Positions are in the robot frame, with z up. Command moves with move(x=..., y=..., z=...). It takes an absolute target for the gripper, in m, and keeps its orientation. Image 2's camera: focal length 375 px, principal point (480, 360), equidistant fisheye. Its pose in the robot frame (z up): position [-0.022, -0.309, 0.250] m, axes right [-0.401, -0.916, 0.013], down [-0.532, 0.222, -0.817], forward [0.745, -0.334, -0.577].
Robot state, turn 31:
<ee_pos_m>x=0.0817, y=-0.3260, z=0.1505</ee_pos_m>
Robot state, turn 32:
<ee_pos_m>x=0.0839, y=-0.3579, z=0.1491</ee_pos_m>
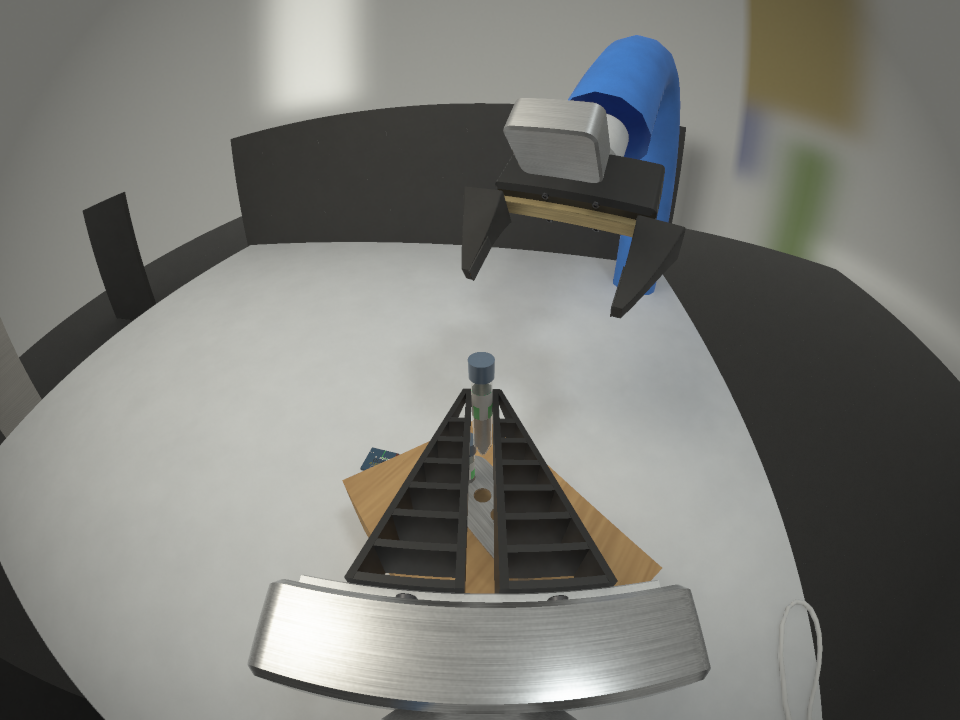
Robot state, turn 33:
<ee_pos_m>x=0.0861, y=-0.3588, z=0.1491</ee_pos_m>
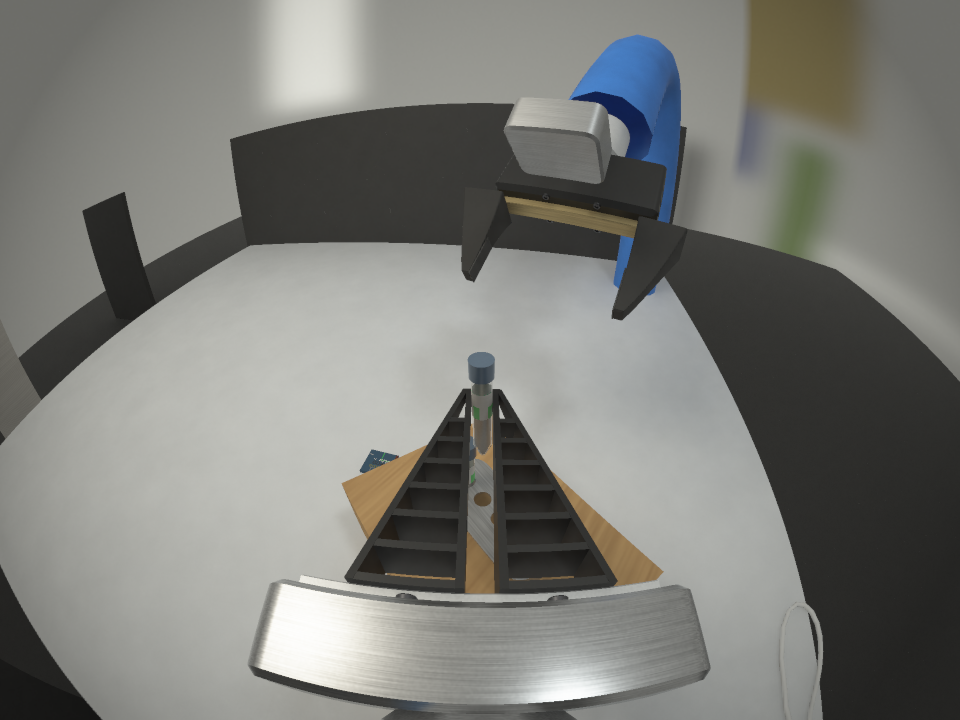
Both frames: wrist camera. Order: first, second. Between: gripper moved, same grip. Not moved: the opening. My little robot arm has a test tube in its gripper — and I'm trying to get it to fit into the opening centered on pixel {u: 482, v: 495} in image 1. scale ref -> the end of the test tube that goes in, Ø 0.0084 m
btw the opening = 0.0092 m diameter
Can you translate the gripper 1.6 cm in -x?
move(x=0.0701, y=-0.3588, z=0.1491)
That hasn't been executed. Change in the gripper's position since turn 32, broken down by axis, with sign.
x=0.0022, y=-0.0009, z=0.0000
